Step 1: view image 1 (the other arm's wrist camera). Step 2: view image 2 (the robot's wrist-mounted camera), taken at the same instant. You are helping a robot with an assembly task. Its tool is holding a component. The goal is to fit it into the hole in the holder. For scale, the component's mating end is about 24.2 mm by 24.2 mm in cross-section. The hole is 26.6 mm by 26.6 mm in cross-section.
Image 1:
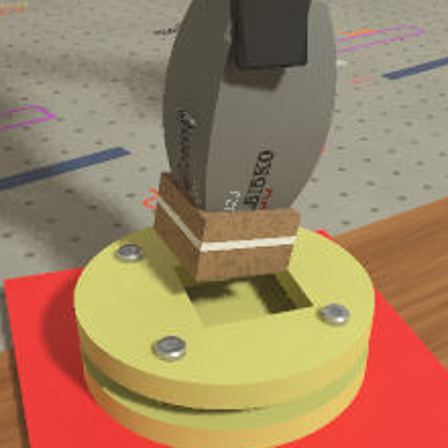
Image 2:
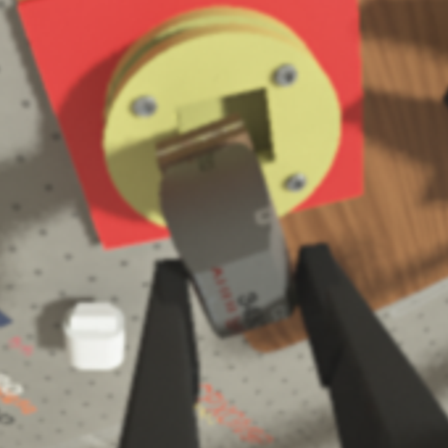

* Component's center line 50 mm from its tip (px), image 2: (237, 265)
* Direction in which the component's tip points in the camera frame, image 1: [-0.23, 0.84, 0.50]
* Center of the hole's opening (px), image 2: (227, 135)
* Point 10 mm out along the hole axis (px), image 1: (242, 250)
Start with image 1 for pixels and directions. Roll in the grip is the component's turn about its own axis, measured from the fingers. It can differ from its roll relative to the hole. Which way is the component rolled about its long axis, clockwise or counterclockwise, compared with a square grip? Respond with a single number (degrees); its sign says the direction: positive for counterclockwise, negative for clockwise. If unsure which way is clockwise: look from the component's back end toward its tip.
17.6
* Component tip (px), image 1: (219, 252)
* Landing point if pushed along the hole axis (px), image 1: (219, 274)
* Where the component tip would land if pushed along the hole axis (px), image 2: (207, 150)
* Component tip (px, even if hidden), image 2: (210, 162)
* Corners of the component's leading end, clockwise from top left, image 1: (156, 232), (238, 227), (283, 272), (196, 282)
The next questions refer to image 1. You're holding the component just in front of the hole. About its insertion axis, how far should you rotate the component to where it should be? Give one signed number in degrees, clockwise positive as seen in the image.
+8.6°
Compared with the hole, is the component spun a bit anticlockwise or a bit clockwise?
anticlockwise
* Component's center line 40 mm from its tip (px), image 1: (250, 89)
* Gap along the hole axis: 6 mm
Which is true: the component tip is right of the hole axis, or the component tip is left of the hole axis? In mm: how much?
Left, 5 mm
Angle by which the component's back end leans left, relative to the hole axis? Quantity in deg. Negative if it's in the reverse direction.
-9.6
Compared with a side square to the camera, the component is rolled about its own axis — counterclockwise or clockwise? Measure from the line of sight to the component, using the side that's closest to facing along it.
Counterclockwise
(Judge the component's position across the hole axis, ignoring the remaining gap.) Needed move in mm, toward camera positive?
5 mm
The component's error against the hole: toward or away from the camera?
Away
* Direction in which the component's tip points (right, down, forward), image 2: [0.04, -0.38, 0.92]
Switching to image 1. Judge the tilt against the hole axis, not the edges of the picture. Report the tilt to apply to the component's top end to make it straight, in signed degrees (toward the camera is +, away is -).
+3.0°
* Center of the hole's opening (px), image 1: (241, 285)
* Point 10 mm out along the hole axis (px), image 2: (233, 155)
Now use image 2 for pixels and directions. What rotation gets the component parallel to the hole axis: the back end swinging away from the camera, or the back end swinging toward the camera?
Away
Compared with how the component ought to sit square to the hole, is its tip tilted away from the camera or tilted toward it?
Away from the camera
